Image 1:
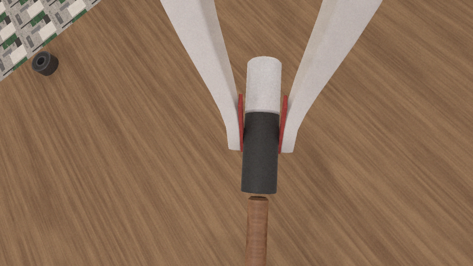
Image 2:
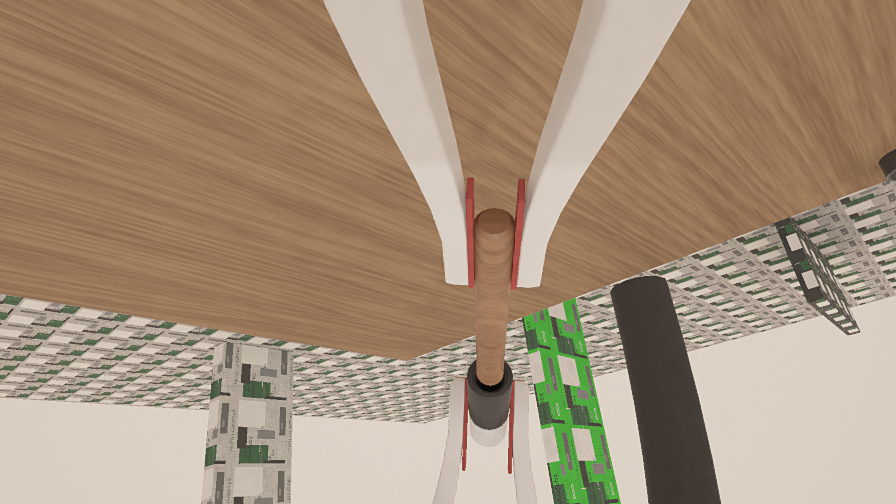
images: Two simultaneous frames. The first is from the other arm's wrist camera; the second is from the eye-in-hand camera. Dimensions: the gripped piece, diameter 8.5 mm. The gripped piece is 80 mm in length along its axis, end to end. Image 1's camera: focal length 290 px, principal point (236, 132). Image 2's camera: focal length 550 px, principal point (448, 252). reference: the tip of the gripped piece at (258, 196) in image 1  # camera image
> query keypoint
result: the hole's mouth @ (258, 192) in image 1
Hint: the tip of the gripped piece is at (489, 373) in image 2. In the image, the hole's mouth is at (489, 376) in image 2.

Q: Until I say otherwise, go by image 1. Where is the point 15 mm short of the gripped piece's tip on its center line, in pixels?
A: (256, 234)
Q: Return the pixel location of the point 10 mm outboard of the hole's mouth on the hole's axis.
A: (257, 216)
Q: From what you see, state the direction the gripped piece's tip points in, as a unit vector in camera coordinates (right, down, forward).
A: [0.05, -0.99, 0.11]
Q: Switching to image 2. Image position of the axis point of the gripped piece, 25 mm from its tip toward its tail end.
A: (490, 339)
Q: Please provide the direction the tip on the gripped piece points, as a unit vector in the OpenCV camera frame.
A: [0.05, 0.57, 0.82]
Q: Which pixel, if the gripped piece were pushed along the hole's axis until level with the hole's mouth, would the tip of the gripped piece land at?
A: (489, 376)
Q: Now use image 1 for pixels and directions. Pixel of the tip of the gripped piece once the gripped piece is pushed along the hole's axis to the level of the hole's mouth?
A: (258, 192)
